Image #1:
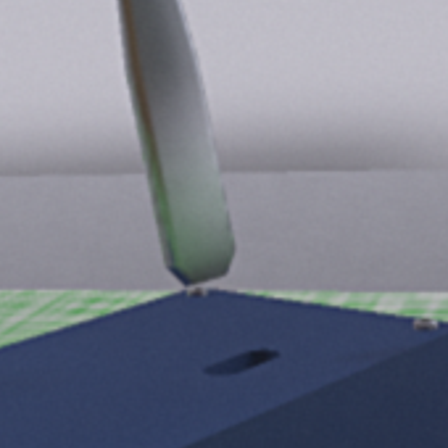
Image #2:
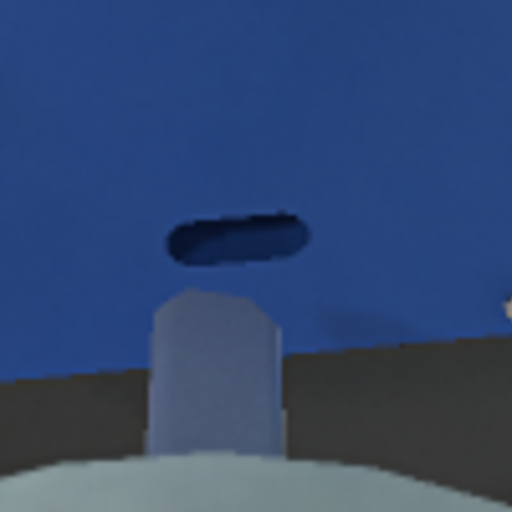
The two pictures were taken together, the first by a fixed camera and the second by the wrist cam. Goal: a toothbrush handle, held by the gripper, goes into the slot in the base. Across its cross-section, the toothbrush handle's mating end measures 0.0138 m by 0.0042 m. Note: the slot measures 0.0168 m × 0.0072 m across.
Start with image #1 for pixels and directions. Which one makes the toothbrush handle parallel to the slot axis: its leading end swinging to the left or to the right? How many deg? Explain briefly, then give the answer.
Leading end at (205, 280)
30 mm back along its center line: (170, 105)
If it were straight, that would be at (194, 103)
The difference has a component of 24.5 px to the left
At about 6.04 px/mm, that's 24.5 / 6.04 = 4.1 mm
Its tail end leans asin(4.1 / 30) = 8° that way, so its leading end points to the right
So: Left, 8°

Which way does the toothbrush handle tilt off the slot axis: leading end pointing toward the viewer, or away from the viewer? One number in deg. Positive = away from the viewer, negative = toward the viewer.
-4

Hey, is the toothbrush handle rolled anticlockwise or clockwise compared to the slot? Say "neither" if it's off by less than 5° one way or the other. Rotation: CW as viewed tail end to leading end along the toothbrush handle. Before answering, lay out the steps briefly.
Across its leading end, its midline runs from (185, 286) to (225, 274)
Matched to the slot, that would run from (189, 286) to (221, 274)
So it's rolled about 16° clockwise
So: Clockwise

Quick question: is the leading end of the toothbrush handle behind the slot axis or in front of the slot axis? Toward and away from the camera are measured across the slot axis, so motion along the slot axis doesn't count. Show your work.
Image #1: leading end at (205, 280), slot at (242, 362)
Image #2: leading end at (217, 302), slot at (237, 240)
Let g be the gap along the axis, d the offset away from image #1's camera, and s the offset to the right in image #1
s ≈ -5.4 mm
In image #1 it looks 14.1 mm out along the axis: 0.96 g + 0.28 d = 14.1
In image #2 it looks -2.7 mm across the axis (right is positive): 0.72 d + 0.69 s = -2.7
Solving: g = 14.3 mm, d = 1.4 mm
So: Behind

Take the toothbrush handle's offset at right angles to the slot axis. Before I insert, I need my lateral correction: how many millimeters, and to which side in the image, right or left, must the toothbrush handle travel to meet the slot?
5.4 mm, right

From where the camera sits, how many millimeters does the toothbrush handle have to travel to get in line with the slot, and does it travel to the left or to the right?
5.4 mm, to the right
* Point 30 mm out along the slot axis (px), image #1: (232, 188)
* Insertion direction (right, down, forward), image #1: [0.05, 0.98, 0.21]
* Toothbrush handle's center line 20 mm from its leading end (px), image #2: (216, 425)
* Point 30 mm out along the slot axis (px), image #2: (252, 440)
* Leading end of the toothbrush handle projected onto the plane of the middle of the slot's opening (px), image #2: (211, 211)
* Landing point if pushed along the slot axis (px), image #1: (210, 362)

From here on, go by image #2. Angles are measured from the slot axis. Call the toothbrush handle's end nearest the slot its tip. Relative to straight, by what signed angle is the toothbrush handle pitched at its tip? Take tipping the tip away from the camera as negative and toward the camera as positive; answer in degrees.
-8°
